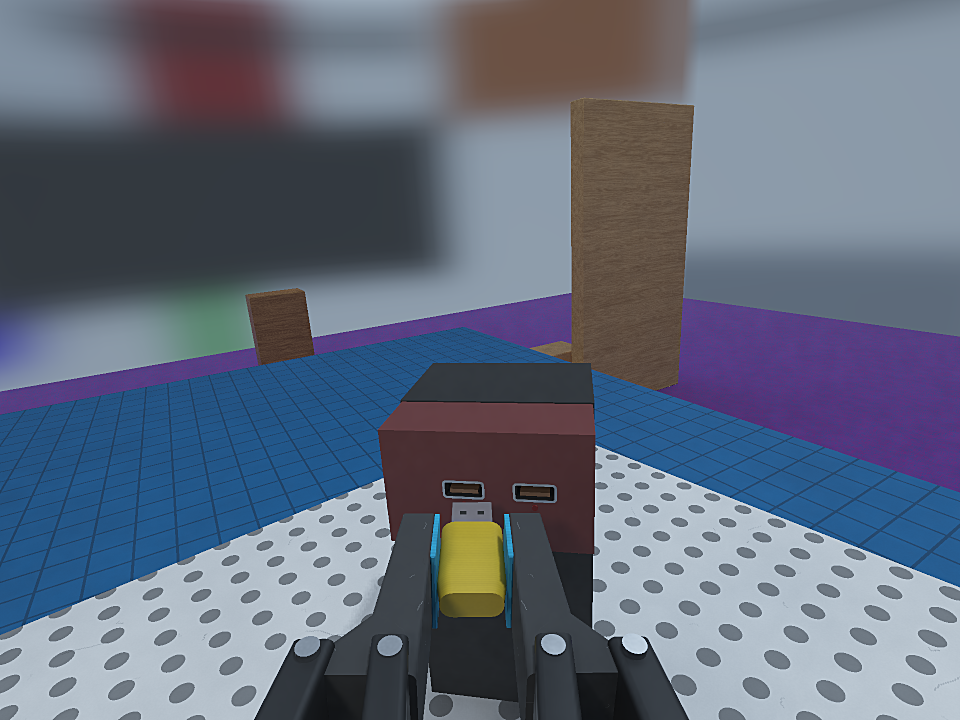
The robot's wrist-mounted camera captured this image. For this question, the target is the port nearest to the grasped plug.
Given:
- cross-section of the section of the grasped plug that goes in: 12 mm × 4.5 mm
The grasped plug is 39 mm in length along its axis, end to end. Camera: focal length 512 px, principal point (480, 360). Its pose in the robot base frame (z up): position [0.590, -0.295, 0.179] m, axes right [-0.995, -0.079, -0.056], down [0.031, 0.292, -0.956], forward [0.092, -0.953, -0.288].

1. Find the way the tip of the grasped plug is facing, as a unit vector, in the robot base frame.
[0.09, -1.00, 0.02]
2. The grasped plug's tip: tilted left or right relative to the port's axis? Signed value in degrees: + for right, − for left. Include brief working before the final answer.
Tip at (471, 508)
30 mm back along its center line: (471, 577)
If it were straight, that would be at (449, 574)
The difference has a component of 21.9 px right
At about 3.94 px/mm, that's 21.9 / 3.94 = 5.6 mm
Its rear end leans asin(5.6 / 30) = 11° that way, so its tip points left
So: -11
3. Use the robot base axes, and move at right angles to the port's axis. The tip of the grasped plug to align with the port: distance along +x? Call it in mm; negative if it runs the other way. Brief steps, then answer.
Move right ≈ -4.6 mm, along [-0.93, 0.09, -0.36]
Move farther from the camera ≈ 1.4 mm, along [0.36, -0.03, -0.93]
x: -4.6 × -0.93 + 1.4 × 0.36 = 4.8 mm
So: 4.8
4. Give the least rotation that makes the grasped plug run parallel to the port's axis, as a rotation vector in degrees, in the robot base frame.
[1, 0, -11]
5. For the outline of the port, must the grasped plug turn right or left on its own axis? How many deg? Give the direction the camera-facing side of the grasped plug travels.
Left, 4°
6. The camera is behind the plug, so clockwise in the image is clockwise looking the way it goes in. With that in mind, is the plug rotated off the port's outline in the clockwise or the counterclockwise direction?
It's rotated off in the clockwise direction.
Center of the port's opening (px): (463, 489)
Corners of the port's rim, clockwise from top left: (444, 482), (481, 483), (482, 497), (445, 495)
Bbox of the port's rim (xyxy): [444, 482, 482, 497]
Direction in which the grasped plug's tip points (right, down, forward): [-0.01, -0.31, 0.95]
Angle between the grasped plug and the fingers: 0°
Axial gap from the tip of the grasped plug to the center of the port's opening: 9.6 mm
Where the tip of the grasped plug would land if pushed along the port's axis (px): (477, 491)
